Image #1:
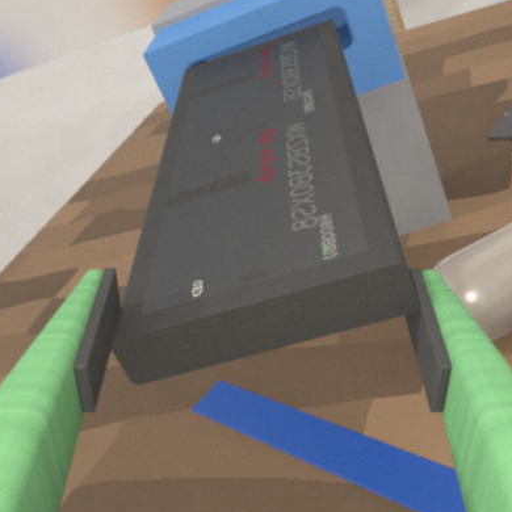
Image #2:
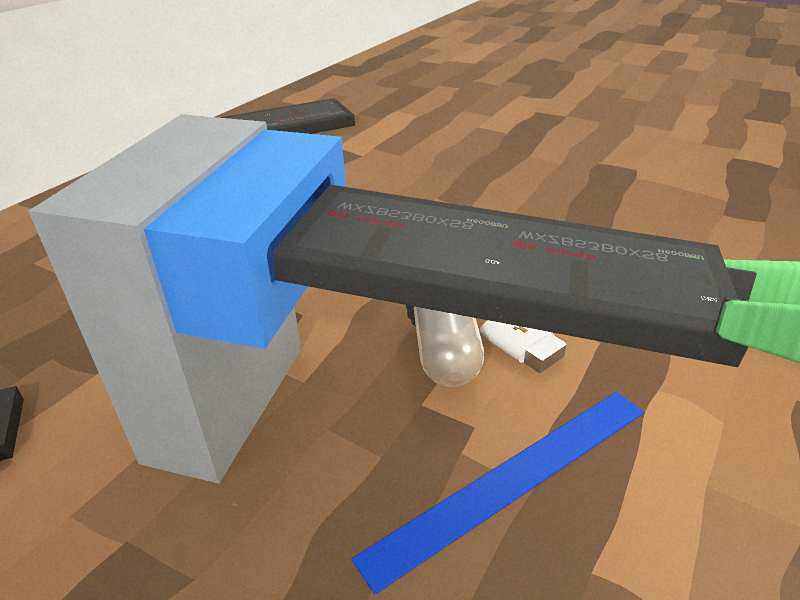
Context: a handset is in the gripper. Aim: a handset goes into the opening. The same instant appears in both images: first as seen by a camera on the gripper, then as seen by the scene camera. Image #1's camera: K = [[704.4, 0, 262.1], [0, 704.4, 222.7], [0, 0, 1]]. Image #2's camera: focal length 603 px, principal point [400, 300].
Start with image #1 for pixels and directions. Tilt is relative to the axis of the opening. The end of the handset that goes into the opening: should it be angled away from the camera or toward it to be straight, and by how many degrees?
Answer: Away from the camera, 2°

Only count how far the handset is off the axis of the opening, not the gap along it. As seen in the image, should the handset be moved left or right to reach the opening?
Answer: Right

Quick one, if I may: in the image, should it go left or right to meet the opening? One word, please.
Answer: right

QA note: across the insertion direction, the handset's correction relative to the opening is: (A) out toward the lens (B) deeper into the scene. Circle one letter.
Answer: A

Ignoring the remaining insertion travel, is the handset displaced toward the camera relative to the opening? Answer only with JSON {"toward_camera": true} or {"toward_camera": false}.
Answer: {"toward_camera": false}

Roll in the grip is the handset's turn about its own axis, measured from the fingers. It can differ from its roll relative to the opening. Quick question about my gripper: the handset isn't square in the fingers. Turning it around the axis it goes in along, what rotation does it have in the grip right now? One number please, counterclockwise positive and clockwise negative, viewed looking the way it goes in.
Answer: 19°

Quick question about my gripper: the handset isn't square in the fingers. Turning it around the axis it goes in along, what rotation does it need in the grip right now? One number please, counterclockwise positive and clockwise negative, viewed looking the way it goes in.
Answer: -19°

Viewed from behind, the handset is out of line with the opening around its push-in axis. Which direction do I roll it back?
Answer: Counterclockwise

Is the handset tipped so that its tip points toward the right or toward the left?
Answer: Its tip points toward the left.

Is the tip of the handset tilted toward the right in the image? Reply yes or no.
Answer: no

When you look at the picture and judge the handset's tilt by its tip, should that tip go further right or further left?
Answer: The tip should go further right.
